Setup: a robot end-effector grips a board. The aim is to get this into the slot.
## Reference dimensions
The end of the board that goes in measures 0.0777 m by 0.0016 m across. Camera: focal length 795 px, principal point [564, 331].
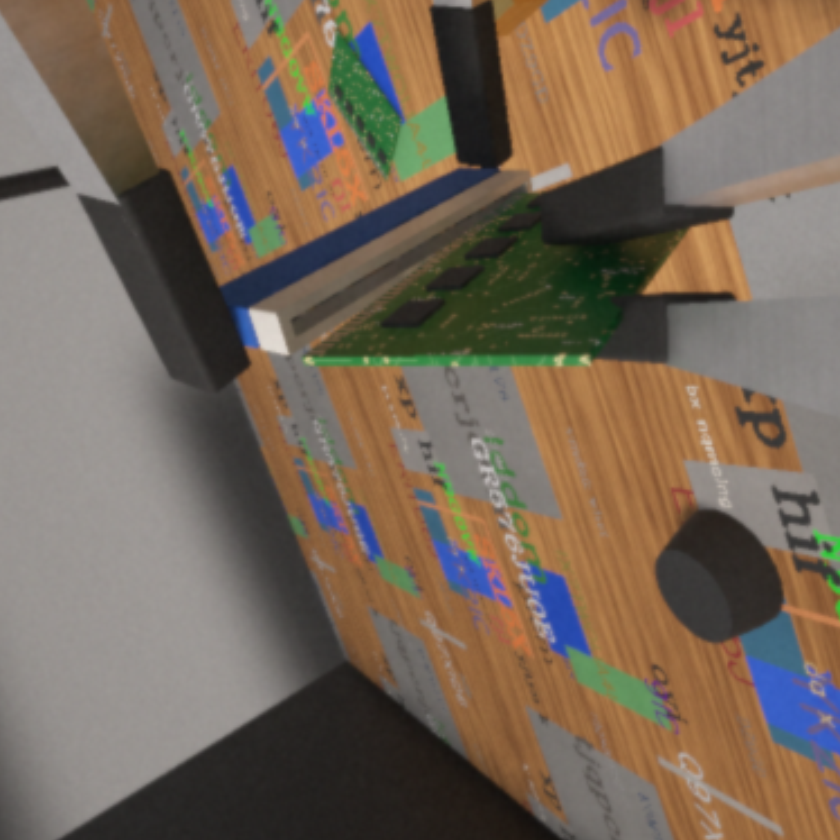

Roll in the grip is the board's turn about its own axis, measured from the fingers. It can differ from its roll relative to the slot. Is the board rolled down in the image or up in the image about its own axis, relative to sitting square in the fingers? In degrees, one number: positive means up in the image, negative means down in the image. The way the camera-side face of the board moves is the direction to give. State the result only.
-27
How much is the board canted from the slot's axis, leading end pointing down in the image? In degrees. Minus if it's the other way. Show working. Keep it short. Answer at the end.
Leading end at [428, 264]
50 mm back along its center line: [661, 247]
If it were straight, that would be at [656, 290]
The difference has a component of 43.3 px up in the image
At about 5.82 px/mm, that's 43.3 / 5.82 = 7.4 mm
Its back end leans asin(7.4 / 50) = 9° that way, so its leading end points down in the image
Answer: 9
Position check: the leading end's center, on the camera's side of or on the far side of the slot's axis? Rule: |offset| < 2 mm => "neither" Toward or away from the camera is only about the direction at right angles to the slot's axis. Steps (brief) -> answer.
Leading end at [428, 264], slot at [430, 246]
Gap along the axis ≈ 6.8 mm
Pushed straight in, it lands at [402, 261]
Its miss has a component of 26.5 px towards the camera
Scale that way ≈ 3.1 px/mm
Offset = 26.5 / 3.1 = 8.5 mm
Answer: camera's side
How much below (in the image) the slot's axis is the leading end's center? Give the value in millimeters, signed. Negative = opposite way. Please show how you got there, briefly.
Leading end at [428, 264], slot at [430, 246]
Gap along the axis ≈ 6.8 mm
Pushed straight in, it lands at [402, 261]
Its miss has a component of 17.4 px down in the image
Scale that way ≈ 4.76 px/mm
Offset = 17.4 / 4.76 = 3.7 mm
Answer: 3.7
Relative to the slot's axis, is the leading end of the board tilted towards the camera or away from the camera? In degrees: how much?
2 degrees towards
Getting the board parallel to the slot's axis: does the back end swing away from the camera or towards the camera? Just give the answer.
towards
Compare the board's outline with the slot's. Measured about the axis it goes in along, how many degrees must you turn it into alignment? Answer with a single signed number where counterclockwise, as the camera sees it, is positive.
-2 degrees
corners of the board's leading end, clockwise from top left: [307, 351], [510, 197], [512, 203], [310, 360]
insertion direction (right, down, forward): [-0.87, -0.13, 0.48]
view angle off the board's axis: 53 degrees
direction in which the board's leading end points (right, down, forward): [-0.89, 0.02, 0.46]
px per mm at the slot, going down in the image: 4.7
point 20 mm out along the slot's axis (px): [507, 254]
